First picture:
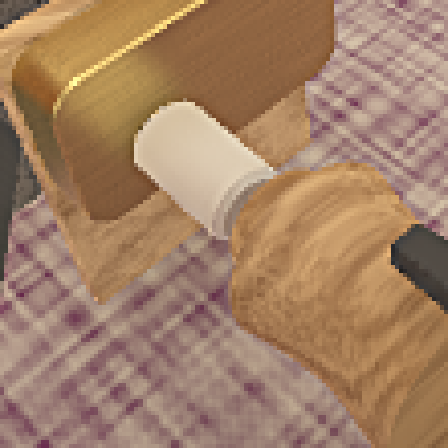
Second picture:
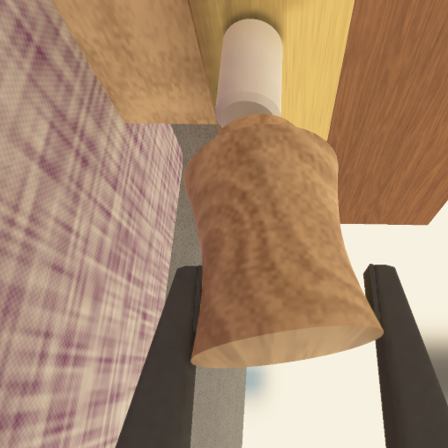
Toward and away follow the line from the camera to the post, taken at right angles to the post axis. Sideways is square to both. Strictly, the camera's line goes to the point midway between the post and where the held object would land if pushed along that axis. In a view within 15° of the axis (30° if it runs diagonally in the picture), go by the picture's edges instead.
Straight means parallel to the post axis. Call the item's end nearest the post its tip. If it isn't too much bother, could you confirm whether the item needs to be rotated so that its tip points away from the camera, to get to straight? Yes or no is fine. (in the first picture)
No
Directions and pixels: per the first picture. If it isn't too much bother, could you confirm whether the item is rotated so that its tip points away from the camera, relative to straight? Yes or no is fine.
Yes
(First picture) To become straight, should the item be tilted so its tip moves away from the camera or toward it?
It should be tilted so its tip moves toward the camera.
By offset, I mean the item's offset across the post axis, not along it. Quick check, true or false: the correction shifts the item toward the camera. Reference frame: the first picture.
False
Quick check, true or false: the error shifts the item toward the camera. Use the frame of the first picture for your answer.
True
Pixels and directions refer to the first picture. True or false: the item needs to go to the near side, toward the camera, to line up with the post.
False
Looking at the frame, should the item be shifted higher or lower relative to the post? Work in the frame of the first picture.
Lower
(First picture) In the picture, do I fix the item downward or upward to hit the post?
Fix it downward in the picture.
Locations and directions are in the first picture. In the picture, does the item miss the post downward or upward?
It misses upward in the picture.
